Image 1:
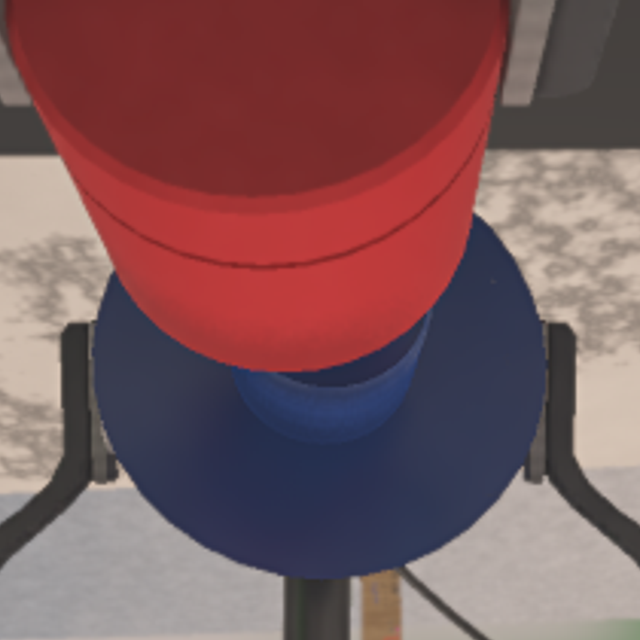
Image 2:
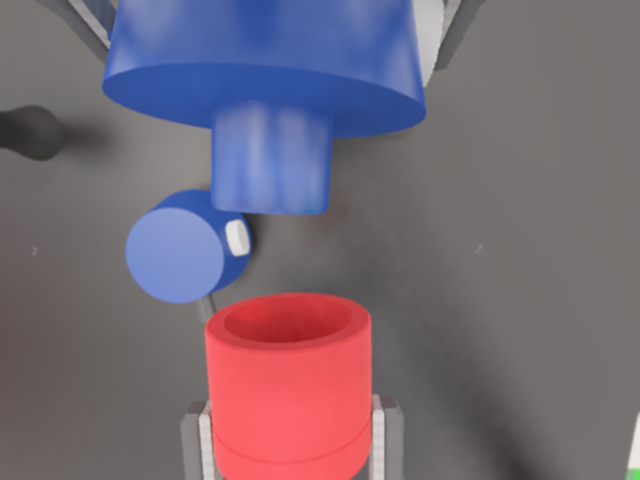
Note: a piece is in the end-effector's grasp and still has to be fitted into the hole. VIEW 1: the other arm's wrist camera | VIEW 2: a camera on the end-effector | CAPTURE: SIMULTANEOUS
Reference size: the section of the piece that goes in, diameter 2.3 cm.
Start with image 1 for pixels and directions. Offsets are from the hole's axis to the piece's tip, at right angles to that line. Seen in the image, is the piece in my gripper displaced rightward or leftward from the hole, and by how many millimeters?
Rightward, 3.1 mm

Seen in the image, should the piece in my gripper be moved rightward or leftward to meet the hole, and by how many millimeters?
Leftward, 3.1 mm

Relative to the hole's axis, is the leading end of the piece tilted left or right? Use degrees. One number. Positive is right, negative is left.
4

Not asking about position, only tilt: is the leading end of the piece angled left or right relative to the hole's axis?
Right

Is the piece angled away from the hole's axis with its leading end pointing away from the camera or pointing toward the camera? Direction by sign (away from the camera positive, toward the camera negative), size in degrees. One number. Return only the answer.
-1

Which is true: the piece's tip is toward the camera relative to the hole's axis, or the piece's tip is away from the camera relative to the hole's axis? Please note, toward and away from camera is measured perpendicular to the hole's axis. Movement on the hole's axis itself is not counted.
Away

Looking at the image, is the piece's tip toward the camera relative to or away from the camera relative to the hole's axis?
Away
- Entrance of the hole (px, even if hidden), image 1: [287, 198]
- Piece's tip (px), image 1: [328, 292]
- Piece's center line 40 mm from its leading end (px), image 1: [317, 413]
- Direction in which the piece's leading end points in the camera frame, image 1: [0.08, -0.18, -0.98]
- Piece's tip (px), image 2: [270, 209]
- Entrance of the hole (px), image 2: [289, 315]
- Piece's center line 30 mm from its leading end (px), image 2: [275, 51]
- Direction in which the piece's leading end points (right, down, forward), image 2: [-0.05, 0.99, 0.14]
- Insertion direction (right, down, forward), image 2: [0.03, 0.99, 0.14]
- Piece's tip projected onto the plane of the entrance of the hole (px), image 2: [275, 313]
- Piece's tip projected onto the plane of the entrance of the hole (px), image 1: [320, 183]
